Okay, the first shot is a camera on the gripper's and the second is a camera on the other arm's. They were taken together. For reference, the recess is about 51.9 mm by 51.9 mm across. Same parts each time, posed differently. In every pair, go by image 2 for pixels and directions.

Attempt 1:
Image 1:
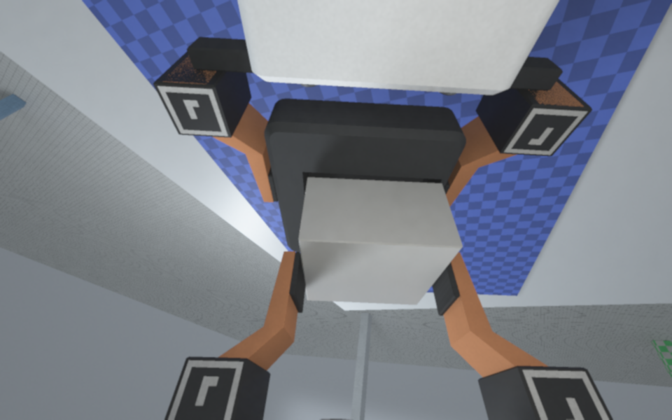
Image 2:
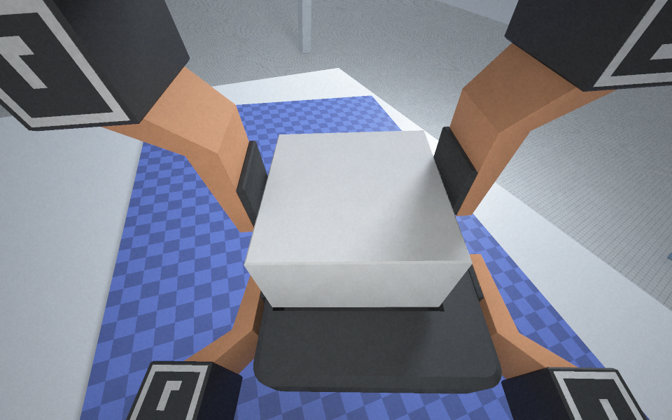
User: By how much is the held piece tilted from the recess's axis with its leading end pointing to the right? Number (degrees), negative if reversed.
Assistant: 1

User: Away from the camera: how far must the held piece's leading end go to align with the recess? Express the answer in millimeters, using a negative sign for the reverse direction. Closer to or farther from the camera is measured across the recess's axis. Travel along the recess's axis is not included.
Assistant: 1

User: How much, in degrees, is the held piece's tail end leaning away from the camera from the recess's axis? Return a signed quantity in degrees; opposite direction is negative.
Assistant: 0

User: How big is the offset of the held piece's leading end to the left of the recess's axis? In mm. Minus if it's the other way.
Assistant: 1
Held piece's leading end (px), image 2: [352, 238]
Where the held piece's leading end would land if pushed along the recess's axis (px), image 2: [352, 240]

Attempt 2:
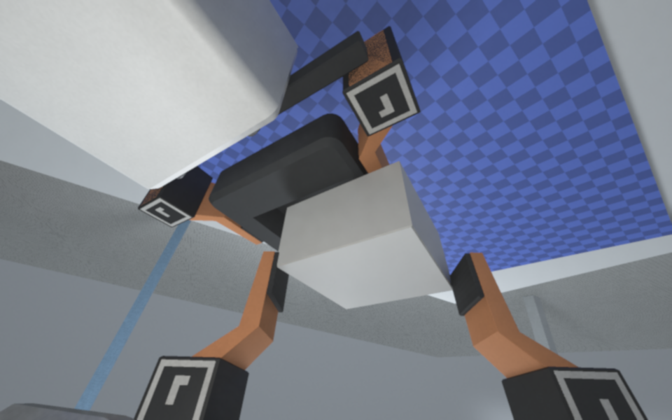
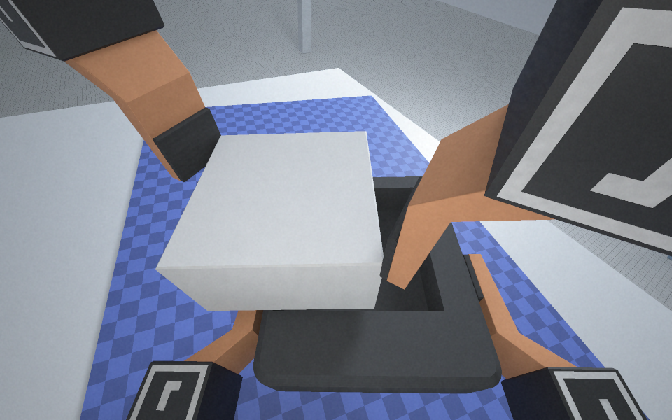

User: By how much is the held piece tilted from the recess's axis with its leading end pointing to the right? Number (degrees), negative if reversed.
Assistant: 0

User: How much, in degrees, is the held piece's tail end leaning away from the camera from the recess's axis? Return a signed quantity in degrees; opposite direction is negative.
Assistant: 0

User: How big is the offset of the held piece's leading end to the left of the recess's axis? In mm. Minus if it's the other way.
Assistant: 20
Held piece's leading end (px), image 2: [298, 239]
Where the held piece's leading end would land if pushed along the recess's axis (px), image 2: [299, 243]
